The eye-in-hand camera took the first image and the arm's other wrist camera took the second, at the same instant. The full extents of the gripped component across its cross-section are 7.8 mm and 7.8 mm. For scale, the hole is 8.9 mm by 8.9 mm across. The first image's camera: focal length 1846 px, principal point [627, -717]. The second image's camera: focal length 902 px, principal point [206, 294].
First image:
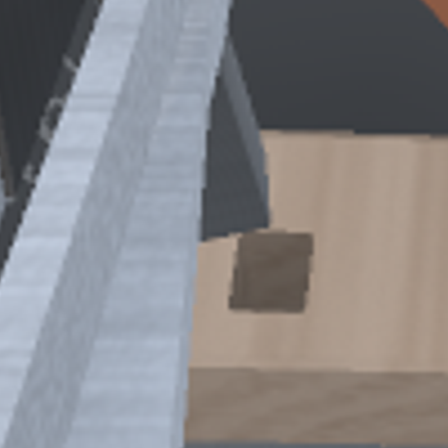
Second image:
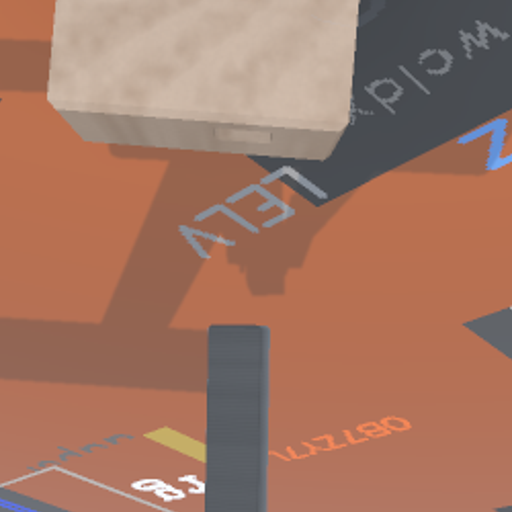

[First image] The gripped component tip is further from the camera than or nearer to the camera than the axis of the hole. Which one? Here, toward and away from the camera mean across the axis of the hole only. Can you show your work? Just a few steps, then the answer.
The first image: leading end at [231, 198], hole at [271, 271]
The second image: leading end at [239, 324], hole at [243, 136]
Let g be the gap along the axis, d the offset away from the first image's camera, and s the offset to the right in the first image
s ≈ -3.0 mm
In the first image it looks 7.7 mm out along the axis: 0.36 g + 0.93 d + 0.02 s = 7.7
In the second image it looks 27.6 mm out along the axis: 0.98 g + 0.18 d + 0.06 s = 27.6
Solving: g = 28.9 mm, d = -2.8 mm
=> Nearer
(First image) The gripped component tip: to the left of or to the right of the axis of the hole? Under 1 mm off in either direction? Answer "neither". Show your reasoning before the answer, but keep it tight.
Leading end at [231, 198], hole at [271, 271]
Gap along the axis ≈ 28.8 mm
Pushed straight in, it lands at [249, 304]
Its miss has a component of 27.5 px to the left
Scale that way ≈ 9.06 px/mm
Offset = 27.5 / 9.06 = 3.0 mm
=> Left
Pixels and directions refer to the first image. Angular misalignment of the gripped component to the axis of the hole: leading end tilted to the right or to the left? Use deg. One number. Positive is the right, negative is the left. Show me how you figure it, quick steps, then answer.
Leading end at [231, 198]
10 mm back along its center line: [217, 158]
If it were straight, that would be at [224, 156]
The difference has a component of 7.3 px to the left
At about 10.37 px/mm, that's 7.3 / 10.37 = 0.7 mm
Its back end leans asin(0.7 / 10) = 4° that way, so its leading end points to the right
=> 4
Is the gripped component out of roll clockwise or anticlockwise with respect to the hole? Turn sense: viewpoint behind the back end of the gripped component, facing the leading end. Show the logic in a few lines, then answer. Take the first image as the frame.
Across its leading end, its midline runs from [197, 205] to [264, 191]
Matched to the hole, that would run from [198, 198] to [264, 198]
So it's rolled about 12° anticlockwise
=> Anticlockwise
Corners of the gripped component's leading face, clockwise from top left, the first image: [196, 172], [262, 157], [267, 225], [199, 240]
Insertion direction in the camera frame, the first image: [-0.07, 0.75, 0.66]
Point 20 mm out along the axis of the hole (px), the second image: [231, 266]
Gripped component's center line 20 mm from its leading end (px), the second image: [237, 460]
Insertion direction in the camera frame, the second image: [0.09, -1.00, 0.02]
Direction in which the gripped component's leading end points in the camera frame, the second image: [0.02, -1.00, 0.04]
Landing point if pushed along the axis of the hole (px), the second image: [256, 132]
